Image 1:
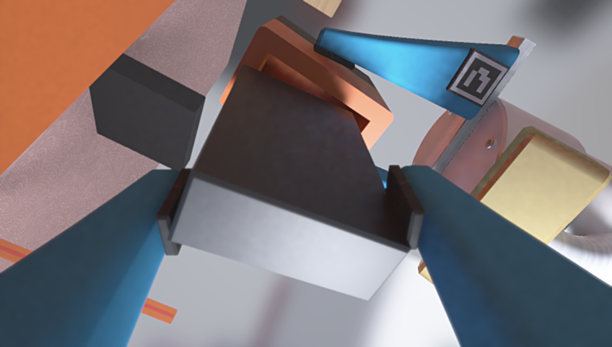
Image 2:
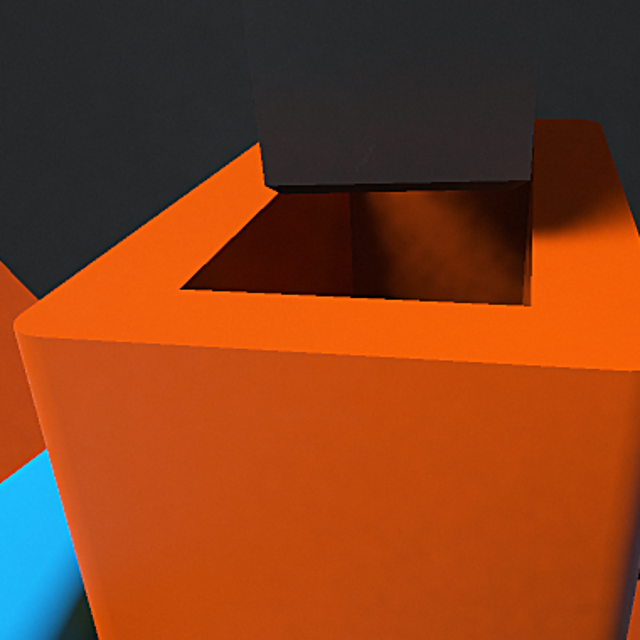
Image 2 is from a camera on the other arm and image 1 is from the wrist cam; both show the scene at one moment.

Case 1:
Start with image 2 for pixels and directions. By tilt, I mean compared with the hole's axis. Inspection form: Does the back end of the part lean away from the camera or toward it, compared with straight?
The back end leans 4.9° toward the camera.

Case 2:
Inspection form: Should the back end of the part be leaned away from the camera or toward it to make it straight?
The back end should be leaned 4.9° away from the camera.

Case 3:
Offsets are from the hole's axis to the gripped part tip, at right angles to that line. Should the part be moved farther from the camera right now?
No

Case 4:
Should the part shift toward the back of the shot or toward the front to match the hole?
Toward the front
